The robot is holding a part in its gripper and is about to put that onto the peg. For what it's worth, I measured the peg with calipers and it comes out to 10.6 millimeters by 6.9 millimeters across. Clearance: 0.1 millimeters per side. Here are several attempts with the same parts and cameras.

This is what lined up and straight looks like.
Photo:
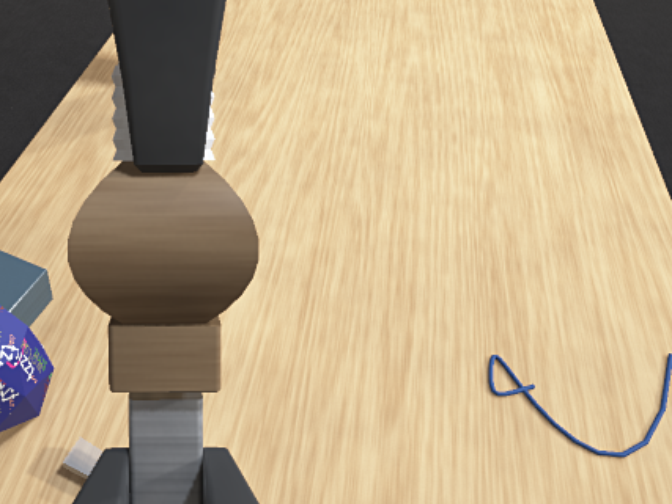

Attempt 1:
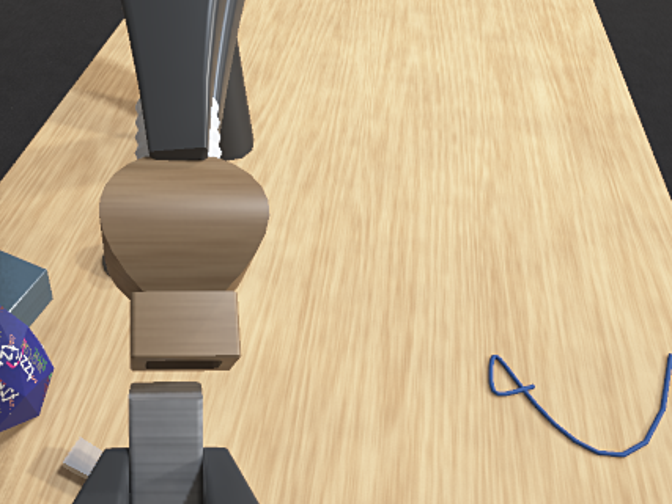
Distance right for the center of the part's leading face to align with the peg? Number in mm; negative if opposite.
-2.6

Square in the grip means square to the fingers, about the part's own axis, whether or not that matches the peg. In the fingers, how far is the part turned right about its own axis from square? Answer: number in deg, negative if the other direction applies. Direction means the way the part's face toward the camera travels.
11

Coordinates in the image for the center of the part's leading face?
(183, 364)

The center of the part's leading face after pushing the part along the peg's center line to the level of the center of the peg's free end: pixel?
(183, 390)

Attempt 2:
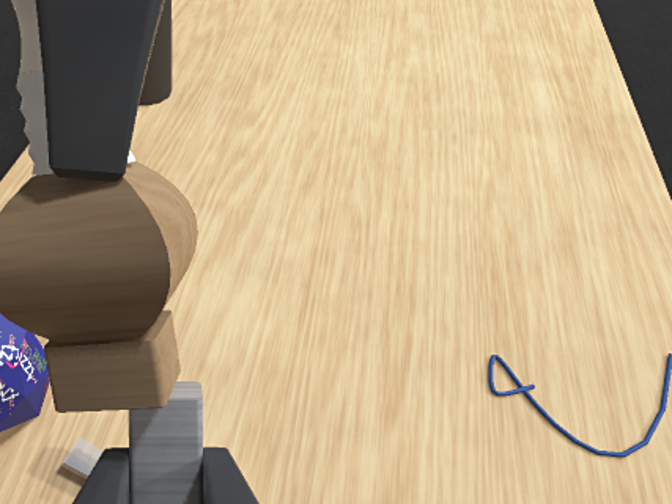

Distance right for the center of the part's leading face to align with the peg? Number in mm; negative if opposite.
6.4

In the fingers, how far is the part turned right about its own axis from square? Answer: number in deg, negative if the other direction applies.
-16

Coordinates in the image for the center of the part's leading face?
(120, 391)

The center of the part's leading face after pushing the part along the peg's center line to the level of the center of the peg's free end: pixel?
(120, 401)

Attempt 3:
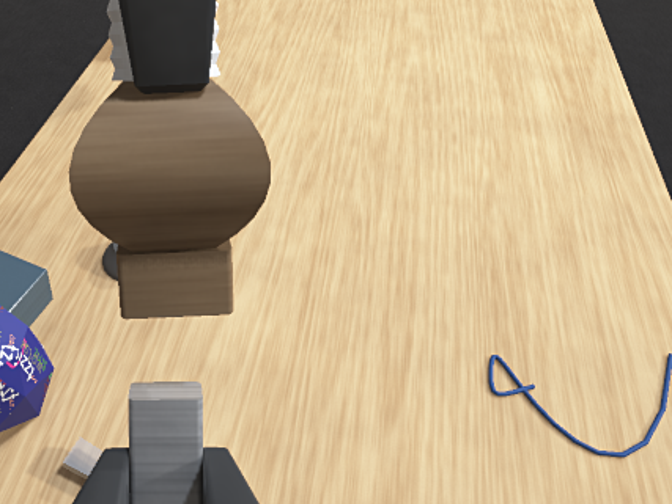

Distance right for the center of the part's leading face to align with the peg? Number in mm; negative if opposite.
-1.7

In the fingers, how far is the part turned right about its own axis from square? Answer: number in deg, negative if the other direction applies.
0

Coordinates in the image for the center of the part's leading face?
(176, 300)

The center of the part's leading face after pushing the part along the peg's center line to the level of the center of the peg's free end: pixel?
(177, 390)
